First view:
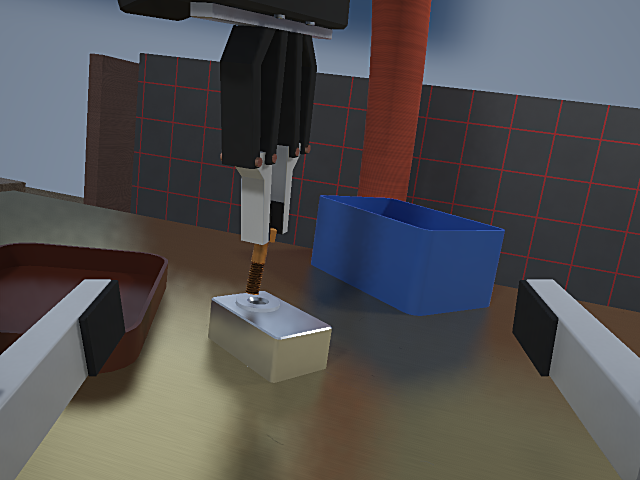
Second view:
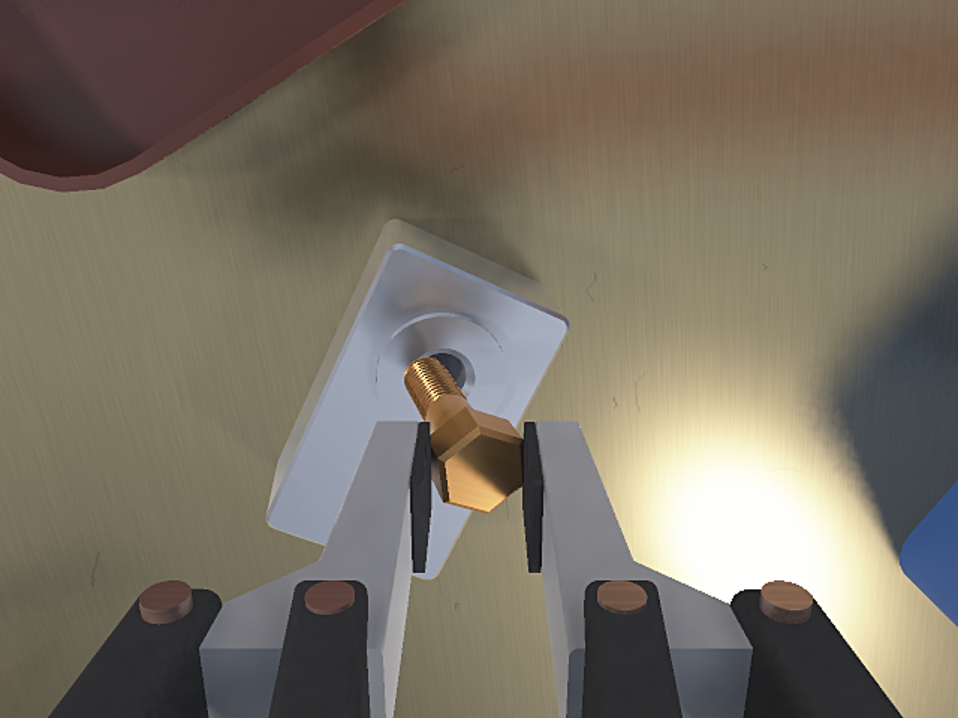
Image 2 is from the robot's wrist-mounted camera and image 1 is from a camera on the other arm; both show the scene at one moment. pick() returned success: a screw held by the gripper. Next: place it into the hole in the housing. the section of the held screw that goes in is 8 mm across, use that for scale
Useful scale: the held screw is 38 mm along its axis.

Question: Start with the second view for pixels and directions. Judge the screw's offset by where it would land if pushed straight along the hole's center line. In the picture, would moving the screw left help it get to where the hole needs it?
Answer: No

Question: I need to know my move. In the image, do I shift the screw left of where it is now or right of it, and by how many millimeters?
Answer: Right of it, 3.1 mm

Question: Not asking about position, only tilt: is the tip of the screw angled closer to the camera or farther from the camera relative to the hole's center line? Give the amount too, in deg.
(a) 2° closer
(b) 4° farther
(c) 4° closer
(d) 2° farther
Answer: a

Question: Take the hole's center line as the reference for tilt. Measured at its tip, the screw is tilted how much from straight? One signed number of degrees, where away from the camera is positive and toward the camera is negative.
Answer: -2°

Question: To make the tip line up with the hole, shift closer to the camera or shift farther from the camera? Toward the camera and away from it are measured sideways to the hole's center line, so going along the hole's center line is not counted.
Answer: farther
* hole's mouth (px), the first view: (258, 300)
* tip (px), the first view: (251, 293)
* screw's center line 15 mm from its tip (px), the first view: (257, 266)
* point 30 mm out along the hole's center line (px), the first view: (264, 249)
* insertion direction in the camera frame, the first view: [-0.13, 0.97, 0.21]
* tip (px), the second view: (424, 376)
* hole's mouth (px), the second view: (442, 379)
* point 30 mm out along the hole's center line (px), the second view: (458, 451)
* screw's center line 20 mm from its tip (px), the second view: (452, 422)
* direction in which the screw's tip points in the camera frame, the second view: [-0.28, -0.34, 0.90]
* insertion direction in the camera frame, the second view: [-0.12, -0.35, 0.93]
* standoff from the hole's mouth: 4.6 mm
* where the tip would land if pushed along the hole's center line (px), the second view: (423, 367)
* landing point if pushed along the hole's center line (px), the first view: (251, 301)

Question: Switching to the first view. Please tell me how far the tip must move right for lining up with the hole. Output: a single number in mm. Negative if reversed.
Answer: 3.9

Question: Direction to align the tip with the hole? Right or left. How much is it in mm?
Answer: 3.9 mm right
